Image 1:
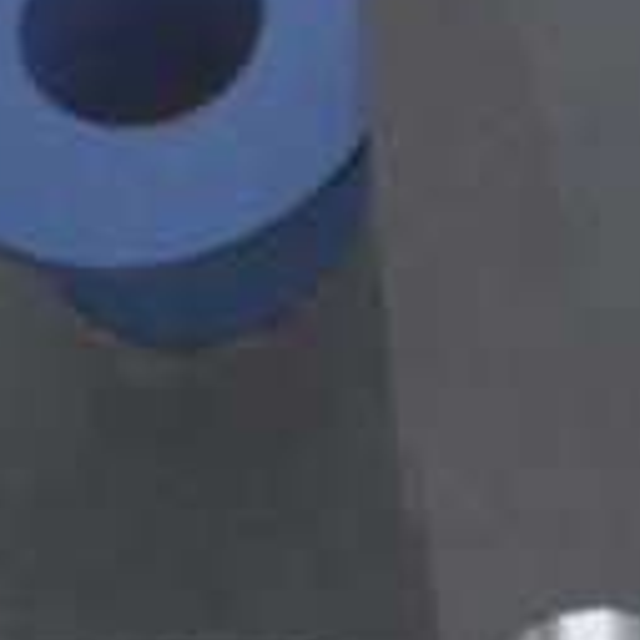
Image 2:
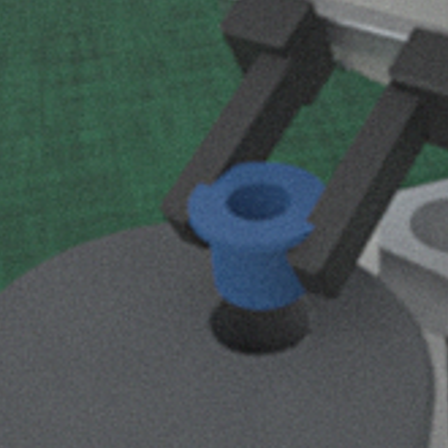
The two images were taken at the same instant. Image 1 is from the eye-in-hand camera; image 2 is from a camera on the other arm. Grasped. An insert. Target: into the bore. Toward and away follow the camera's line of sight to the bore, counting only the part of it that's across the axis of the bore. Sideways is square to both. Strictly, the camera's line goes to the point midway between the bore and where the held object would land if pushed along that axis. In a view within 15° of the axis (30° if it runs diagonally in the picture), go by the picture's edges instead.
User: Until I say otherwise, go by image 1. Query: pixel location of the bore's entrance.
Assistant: (196, 185)

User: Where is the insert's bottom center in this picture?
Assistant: (201, 177)

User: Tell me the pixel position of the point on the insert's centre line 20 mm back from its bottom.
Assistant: (142, 20)

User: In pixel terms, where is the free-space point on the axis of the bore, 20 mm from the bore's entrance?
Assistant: (142, 42)

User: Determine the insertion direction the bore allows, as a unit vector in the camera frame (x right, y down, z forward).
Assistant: [0.07, 0.57, 0.82]

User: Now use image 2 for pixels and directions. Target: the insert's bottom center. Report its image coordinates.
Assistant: (263, 276)

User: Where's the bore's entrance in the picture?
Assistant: (261, 318)

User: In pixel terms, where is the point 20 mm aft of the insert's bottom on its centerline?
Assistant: (258, 202)

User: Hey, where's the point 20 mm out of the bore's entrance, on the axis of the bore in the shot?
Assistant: (256, 247)

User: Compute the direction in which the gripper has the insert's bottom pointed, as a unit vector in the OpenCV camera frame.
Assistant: [0.02, 0.72, 0.69]

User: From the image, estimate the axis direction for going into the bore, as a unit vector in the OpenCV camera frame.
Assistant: [0.02, 0.72, 0.69]

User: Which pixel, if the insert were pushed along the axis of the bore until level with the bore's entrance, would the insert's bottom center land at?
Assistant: (265, 305)

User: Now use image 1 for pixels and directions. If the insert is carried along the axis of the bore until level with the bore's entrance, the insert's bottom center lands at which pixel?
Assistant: (221, 233)

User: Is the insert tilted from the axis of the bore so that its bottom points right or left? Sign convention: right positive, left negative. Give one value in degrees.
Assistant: 0

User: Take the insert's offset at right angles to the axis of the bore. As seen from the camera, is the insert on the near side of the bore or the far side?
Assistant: near

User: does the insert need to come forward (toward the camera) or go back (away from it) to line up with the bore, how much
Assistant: back, 4 mm
